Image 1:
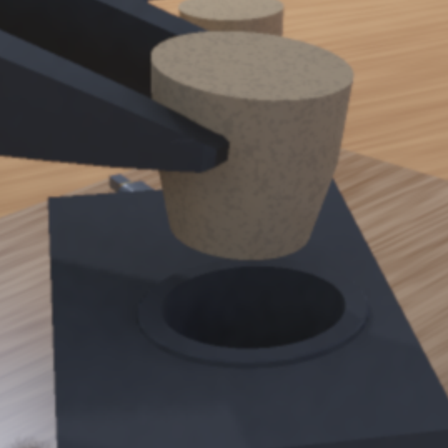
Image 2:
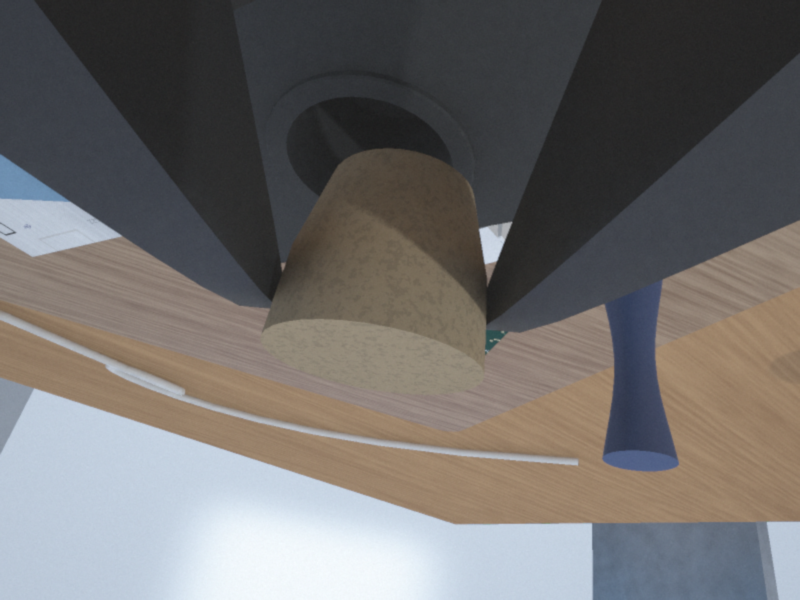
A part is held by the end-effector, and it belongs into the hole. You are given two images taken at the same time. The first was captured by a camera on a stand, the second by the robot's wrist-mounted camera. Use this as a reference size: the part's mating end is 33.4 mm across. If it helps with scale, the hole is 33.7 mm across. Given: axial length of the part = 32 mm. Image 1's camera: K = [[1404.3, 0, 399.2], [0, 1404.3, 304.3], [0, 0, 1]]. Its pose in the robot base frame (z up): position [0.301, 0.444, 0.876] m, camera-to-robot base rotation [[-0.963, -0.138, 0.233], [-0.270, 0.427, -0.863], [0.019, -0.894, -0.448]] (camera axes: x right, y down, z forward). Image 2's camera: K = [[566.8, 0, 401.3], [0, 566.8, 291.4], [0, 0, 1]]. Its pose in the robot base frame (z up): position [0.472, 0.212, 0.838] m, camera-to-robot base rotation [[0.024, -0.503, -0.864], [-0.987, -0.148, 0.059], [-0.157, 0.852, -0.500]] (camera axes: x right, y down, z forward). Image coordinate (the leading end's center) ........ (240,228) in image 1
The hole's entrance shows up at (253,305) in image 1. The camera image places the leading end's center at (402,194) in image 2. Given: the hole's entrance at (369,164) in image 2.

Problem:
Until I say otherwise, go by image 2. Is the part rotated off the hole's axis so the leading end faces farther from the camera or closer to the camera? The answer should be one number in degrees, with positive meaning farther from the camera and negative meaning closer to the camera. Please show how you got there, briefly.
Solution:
Leading end at (402,194)
30 mm back along its center line: (373,351)
If it were straight, that would be at (372,343)
The difference has a component of 8.4 px farther from the camera
At about 2.61 px/mm, that's 8.4 / 2.61 = 3.2 mm
Its back end leans asin(3.2 / 30) = 6° that way, so its leading end points closer to the camera
Answer: -6
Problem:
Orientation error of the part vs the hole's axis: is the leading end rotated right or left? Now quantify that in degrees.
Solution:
Left, 1 deg
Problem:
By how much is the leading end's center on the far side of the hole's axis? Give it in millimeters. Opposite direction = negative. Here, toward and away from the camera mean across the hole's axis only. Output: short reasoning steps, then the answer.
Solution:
Image 2: leading end at (402,194), hole at (369,164)
Image 1: leading end at (240,228), hole at (253,305)
Let g be the gap along the axis, d the offset away from image 2's camera, and s the offset to the right in image 2
s ≈ 7.5 mm
In image 2 it looks 3.6 mm out along the axis: 0.75 g + 0.66 d - 0.03 s = 3.6
In image 1 it looks 14.3 mm out along the axis: 0.89 g - 0.23 d + 0.39 s = 14.3
Solving: g = 11.0 mm, d = -6.7 mm
Answer: -6.7
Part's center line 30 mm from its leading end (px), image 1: (252,74)
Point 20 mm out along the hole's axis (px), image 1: (250,203)
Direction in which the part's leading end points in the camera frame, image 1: [-0.13, 0.88, 0.47]
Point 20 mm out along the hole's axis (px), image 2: (348,245)
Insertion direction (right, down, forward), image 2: [0.16, -0.85, 0.50]
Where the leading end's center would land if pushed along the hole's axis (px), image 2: (411,150)
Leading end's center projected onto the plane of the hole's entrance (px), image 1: (242,282)
